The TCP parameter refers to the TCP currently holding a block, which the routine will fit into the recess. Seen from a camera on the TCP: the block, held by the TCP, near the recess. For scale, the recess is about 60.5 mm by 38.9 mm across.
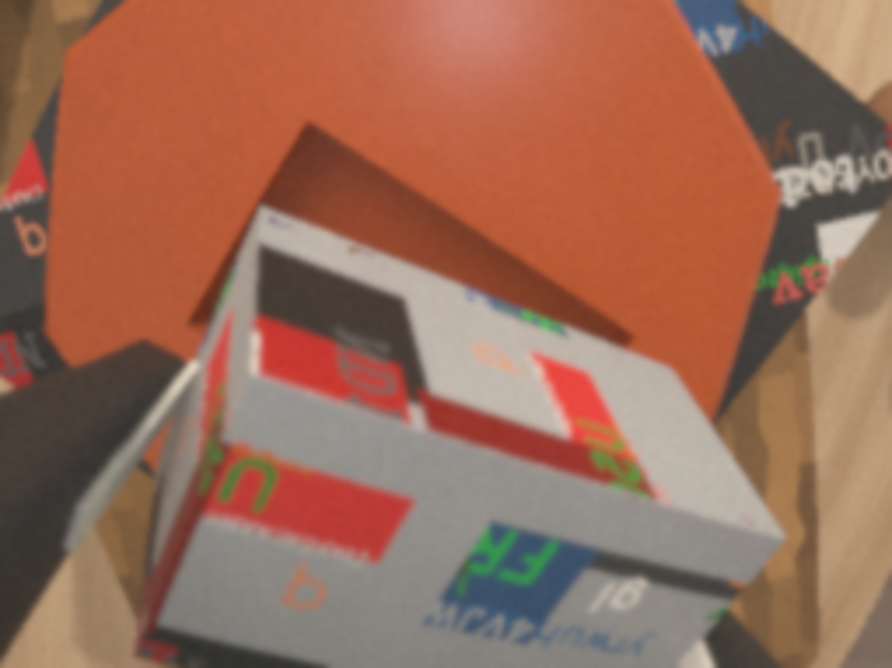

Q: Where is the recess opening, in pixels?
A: (406, 331)
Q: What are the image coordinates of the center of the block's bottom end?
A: (419, 410)
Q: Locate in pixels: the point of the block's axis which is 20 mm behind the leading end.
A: (445, 514)
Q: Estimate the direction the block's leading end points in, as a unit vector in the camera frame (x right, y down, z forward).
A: [-0.21, -0.48, 0.85]
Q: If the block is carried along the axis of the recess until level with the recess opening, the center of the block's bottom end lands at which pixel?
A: (432, 333)
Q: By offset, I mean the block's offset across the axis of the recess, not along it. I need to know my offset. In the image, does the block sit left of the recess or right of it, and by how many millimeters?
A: Right of it, 3.9 mm
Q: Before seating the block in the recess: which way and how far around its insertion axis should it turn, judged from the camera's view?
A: clockwise 7°
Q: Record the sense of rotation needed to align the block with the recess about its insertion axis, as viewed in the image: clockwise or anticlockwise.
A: clockwise
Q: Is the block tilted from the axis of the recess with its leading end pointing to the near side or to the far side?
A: Near side
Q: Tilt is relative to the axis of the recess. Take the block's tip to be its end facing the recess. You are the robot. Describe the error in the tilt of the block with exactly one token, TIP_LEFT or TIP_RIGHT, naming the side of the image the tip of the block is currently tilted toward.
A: TIP_LEFT
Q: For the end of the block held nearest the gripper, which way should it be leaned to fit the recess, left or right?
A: left
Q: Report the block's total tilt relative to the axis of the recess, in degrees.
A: 16
